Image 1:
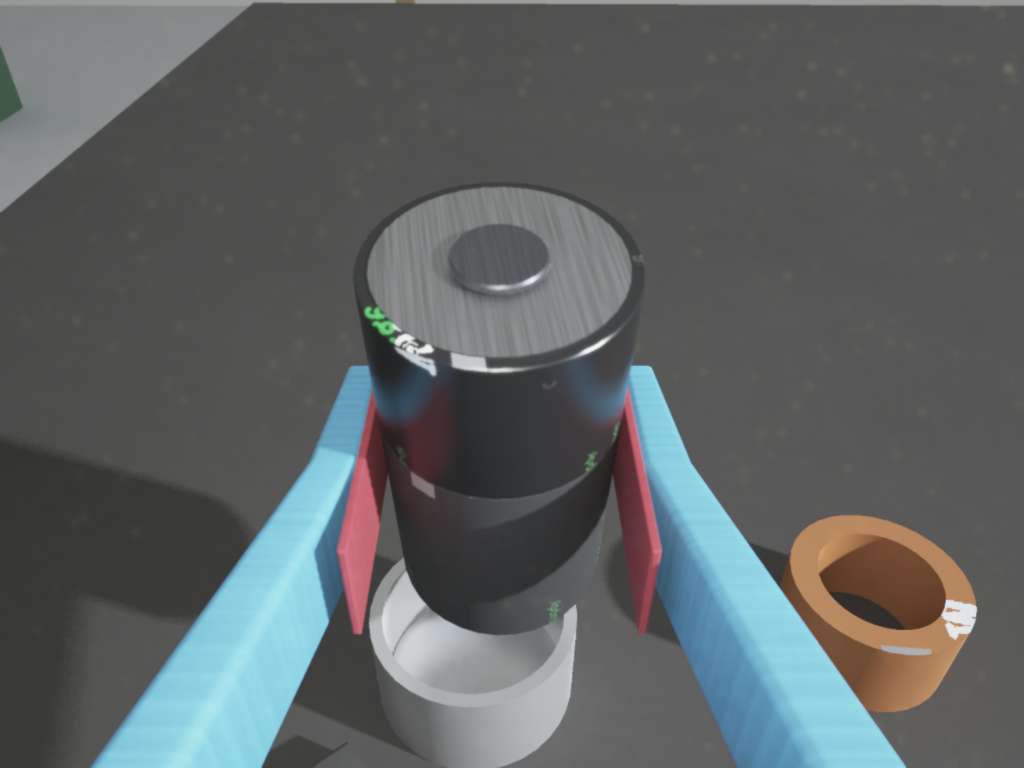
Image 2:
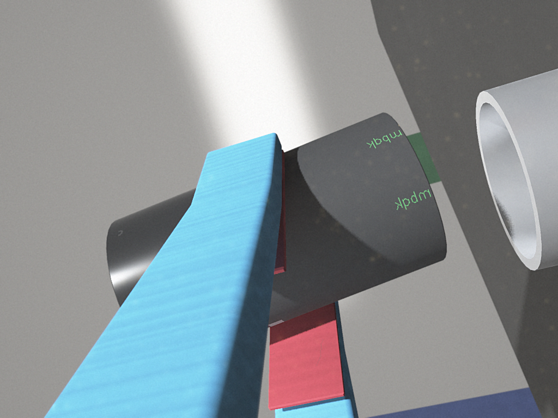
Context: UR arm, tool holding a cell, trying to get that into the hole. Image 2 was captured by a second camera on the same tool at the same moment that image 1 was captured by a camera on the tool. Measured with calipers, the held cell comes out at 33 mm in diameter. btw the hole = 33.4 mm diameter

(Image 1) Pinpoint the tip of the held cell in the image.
x=500, y=543
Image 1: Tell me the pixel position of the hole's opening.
x=473, y=611
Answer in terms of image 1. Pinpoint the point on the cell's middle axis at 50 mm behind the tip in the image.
x=499, y=332
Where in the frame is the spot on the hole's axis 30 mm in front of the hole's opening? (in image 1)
x=469, y=495
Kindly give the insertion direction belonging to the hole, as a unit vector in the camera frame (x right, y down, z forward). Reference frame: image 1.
[0.00, 0.79, 0.61]
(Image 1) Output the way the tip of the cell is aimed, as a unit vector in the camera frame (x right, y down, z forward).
[0.00, 0.67, 0.74]
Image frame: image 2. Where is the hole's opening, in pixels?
x=505, y=180
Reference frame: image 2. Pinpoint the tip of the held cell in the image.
x=412, y=185
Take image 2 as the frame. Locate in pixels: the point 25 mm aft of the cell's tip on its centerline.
x=300, y=229
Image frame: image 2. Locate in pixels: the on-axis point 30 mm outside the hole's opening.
x=363, y=218
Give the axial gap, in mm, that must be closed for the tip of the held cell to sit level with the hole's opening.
18.4 mm
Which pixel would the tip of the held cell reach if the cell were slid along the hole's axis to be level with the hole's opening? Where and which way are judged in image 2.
x=503, y=161
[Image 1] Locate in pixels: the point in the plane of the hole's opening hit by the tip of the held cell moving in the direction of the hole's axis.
x=501, y=611
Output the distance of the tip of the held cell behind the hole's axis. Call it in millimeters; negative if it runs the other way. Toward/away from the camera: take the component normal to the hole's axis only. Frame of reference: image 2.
-3.1
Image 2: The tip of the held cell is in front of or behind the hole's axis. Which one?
in front
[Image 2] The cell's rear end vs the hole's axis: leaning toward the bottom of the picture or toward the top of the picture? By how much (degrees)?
down, 7 deg
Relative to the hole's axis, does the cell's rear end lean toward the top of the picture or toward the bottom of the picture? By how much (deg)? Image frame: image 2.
down, 7 deg
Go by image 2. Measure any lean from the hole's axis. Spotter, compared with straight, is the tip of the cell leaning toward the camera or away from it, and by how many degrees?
Away from the camera, 8°
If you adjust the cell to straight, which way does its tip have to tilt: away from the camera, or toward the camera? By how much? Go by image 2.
Toward the camera, 8 degrees
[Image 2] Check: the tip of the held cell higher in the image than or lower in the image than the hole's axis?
higher
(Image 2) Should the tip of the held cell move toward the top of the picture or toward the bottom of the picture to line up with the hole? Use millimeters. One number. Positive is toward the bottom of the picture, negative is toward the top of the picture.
4.0
